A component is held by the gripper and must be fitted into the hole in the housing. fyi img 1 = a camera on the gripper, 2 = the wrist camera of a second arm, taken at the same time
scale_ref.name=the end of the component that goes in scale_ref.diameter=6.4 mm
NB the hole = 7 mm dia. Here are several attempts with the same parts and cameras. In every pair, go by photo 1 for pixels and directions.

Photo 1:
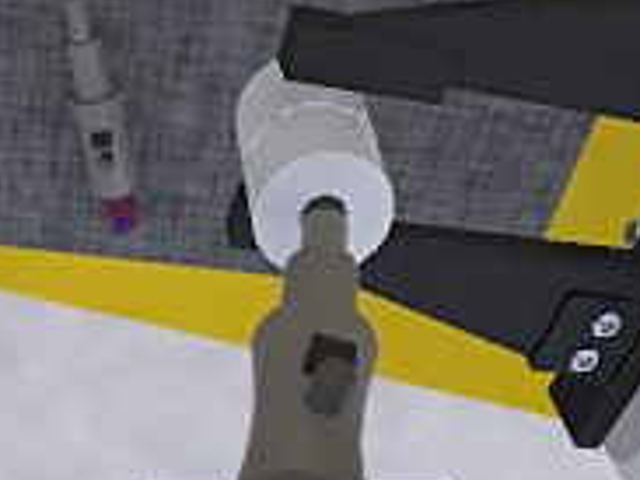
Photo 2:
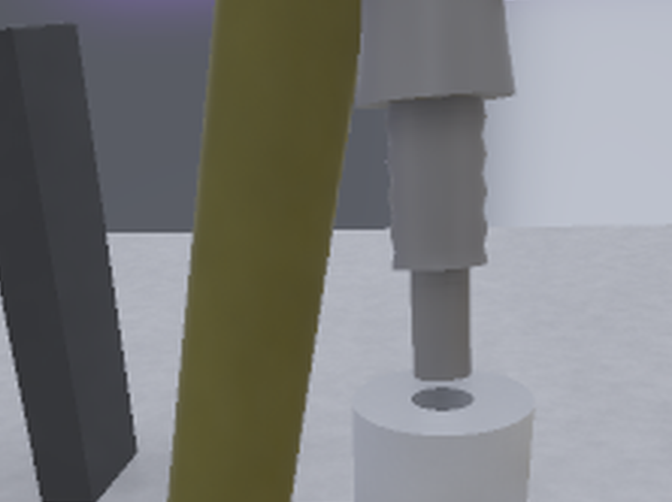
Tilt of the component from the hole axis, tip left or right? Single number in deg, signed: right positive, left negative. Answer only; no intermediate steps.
+10

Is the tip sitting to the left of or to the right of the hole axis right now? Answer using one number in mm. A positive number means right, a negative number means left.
0

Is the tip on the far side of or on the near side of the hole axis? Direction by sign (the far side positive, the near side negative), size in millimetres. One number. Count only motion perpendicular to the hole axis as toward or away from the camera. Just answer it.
0
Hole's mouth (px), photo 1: (323, 216)

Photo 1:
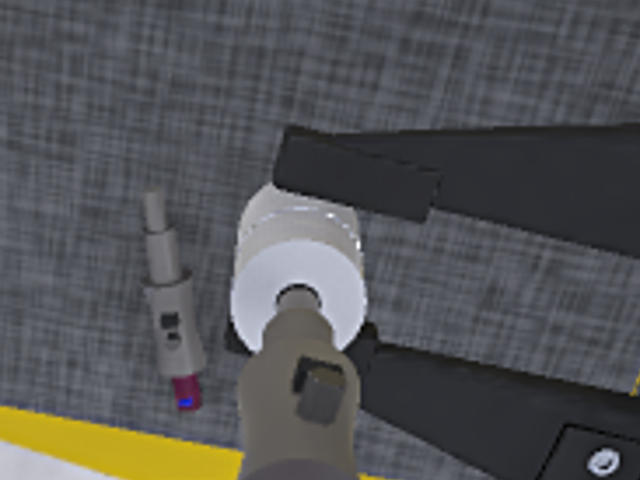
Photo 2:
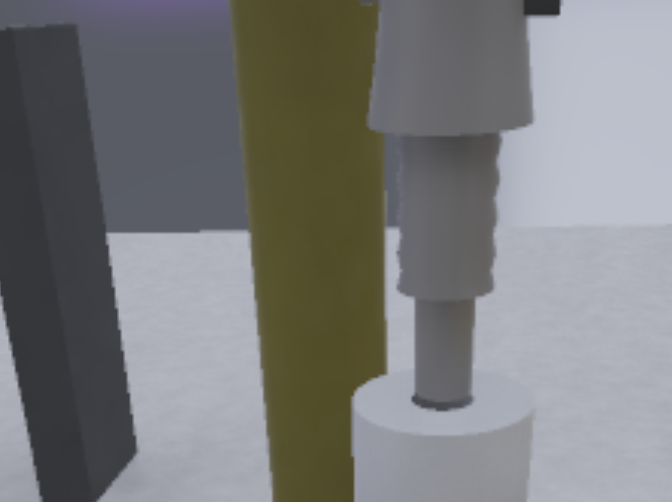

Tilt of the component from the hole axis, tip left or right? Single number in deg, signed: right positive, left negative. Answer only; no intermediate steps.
0

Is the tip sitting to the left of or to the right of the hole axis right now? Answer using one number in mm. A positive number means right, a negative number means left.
0

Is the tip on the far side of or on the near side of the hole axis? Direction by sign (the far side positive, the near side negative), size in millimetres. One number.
0
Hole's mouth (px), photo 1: (298, 305)

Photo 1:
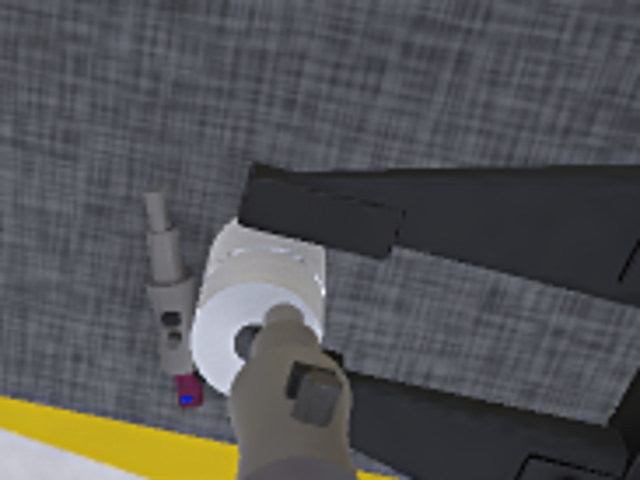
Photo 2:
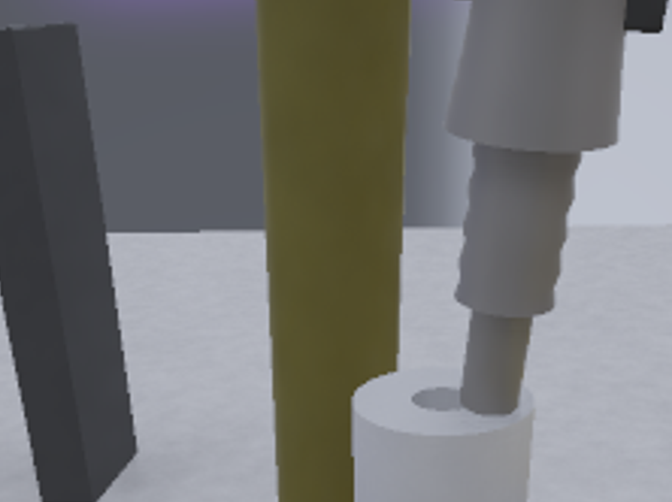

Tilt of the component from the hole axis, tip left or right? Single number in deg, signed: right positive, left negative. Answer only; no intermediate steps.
-4

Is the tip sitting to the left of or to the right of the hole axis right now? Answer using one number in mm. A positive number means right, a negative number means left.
+4

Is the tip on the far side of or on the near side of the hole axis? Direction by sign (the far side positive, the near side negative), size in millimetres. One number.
-4
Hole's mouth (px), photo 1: (255, 344)

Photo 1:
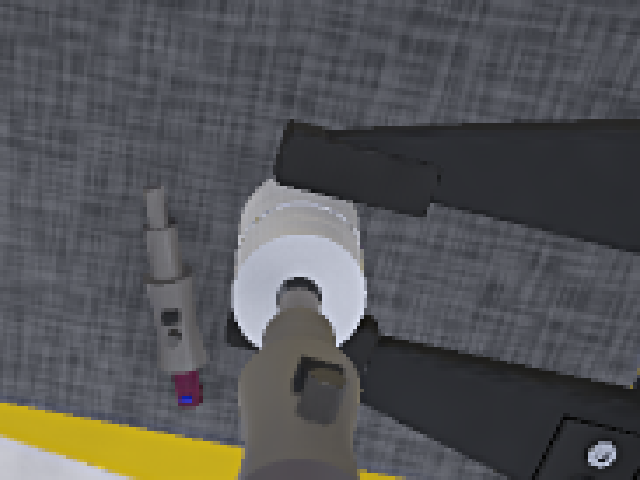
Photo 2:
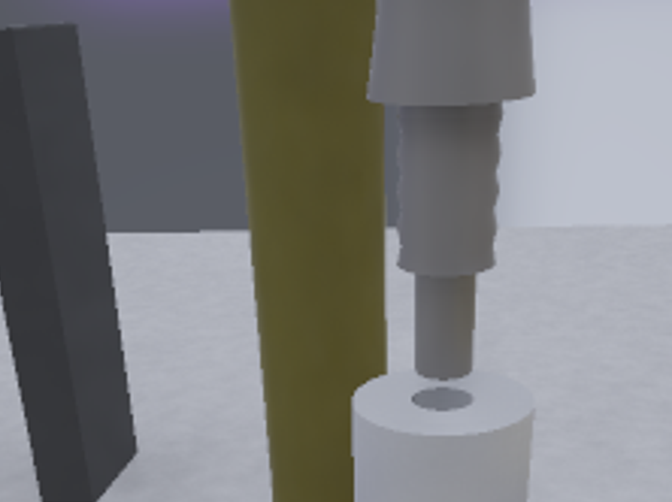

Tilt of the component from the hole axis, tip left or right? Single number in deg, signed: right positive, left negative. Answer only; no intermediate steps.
0

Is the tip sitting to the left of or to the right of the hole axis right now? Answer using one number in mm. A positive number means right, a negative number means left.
0

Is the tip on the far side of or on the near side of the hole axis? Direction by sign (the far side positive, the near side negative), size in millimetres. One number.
0
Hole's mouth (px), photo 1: (298, 298)
